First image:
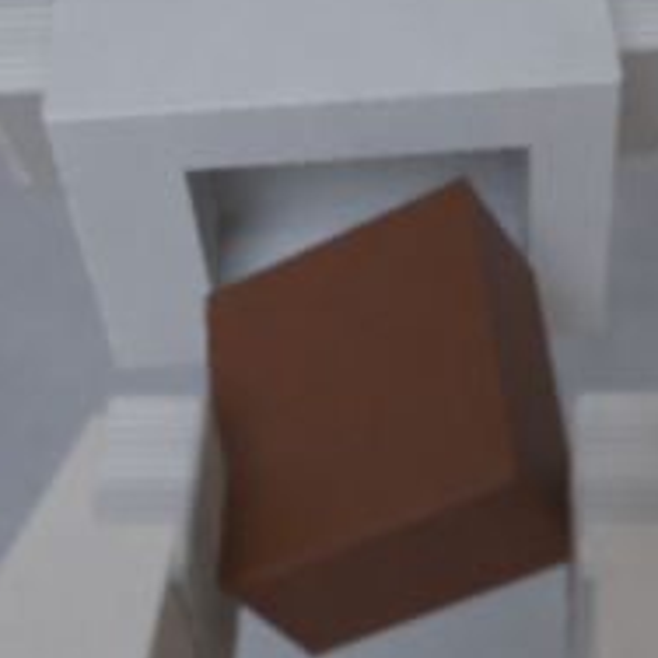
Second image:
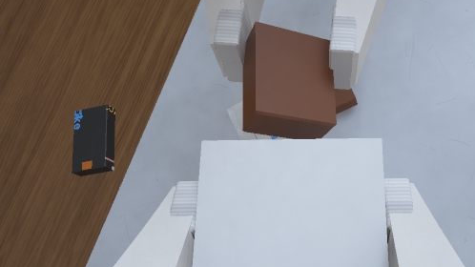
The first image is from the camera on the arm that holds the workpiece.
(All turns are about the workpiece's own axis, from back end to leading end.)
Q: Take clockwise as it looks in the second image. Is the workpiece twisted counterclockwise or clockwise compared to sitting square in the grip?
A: Clockwise
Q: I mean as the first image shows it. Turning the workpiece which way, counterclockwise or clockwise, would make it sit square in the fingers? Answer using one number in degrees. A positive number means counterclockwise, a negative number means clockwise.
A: -26
